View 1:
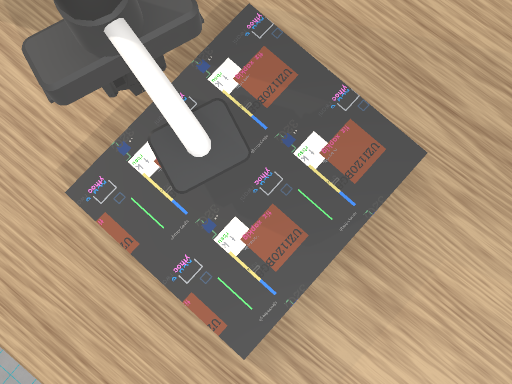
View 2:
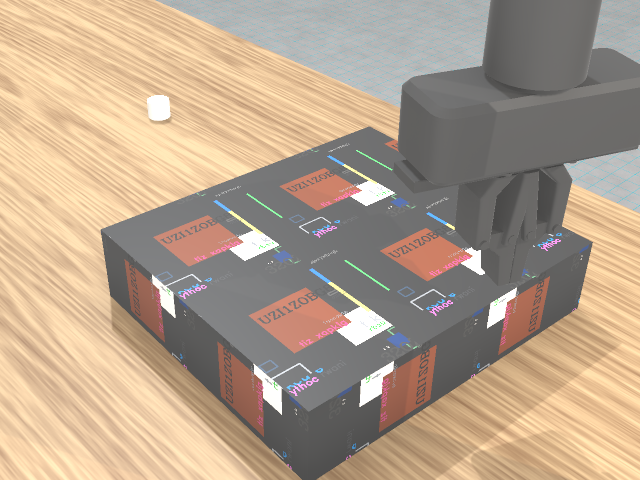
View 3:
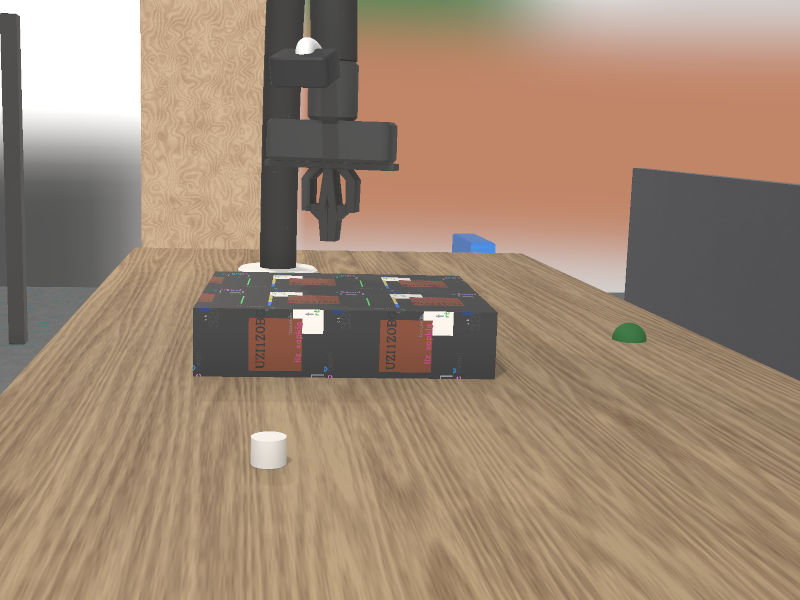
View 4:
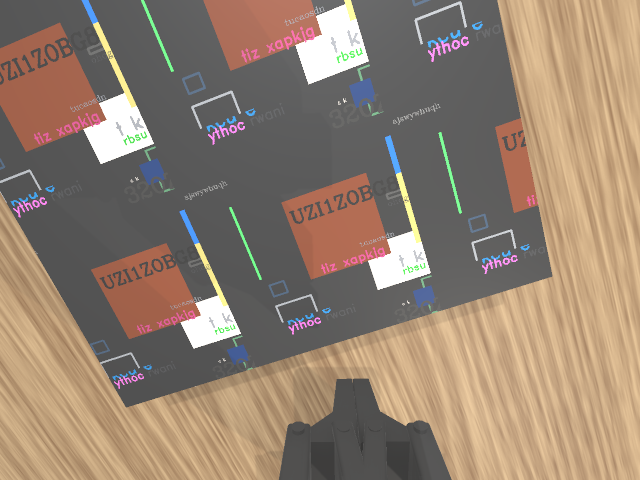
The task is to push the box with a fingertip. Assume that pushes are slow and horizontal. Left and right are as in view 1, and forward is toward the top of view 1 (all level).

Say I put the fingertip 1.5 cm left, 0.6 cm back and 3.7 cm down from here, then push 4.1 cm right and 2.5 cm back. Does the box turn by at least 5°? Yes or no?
No
